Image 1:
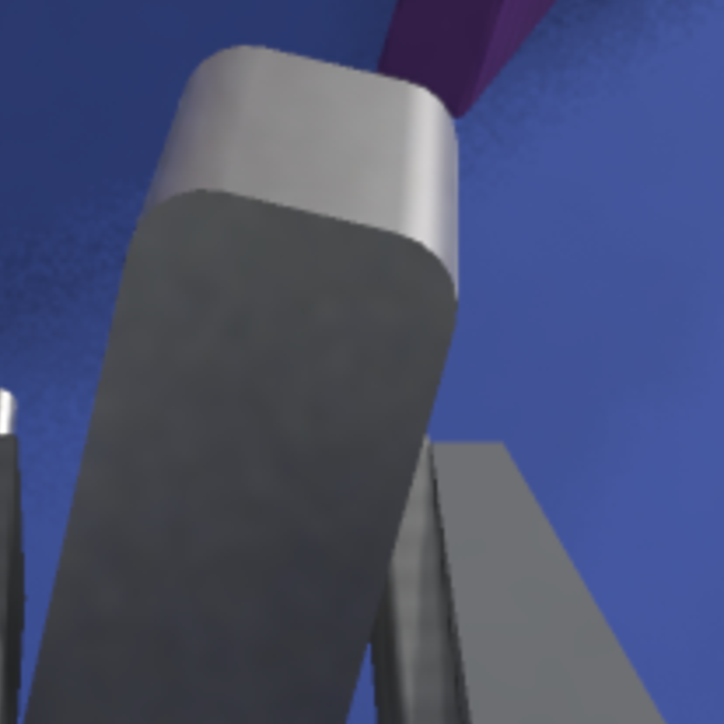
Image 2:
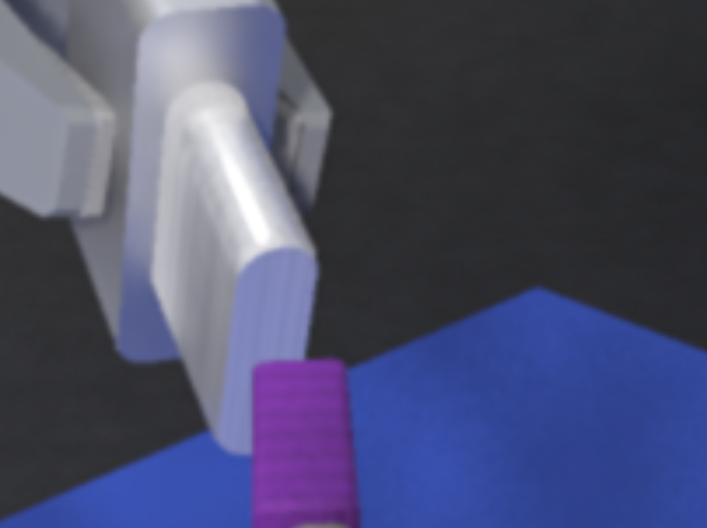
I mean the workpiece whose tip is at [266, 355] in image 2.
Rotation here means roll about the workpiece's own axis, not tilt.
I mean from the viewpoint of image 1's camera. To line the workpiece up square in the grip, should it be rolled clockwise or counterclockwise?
Counterclockwise
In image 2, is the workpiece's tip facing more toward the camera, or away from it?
Toward
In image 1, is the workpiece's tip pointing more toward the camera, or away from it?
Away
